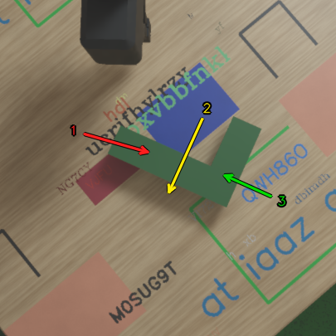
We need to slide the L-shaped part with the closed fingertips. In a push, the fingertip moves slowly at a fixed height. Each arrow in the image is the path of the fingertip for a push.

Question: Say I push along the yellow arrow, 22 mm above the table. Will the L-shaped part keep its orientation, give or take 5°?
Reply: No
